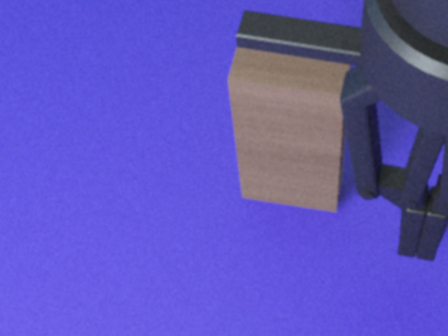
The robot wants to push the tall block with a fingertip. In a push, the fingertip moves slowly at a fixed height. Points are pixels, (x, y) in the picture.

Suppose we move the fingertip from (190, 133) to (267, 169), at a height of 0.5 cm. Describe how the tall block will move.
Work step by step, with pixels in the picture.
In the picture, it goes mostly right.
The center of mass is at (291, 134). Projected to the push's height, it's at (292, 182).
The push's line passes through the center of mass.
Pushing right, through the center of mass, slides it with almost no turn.
Answer: It slides along with almost no turn.
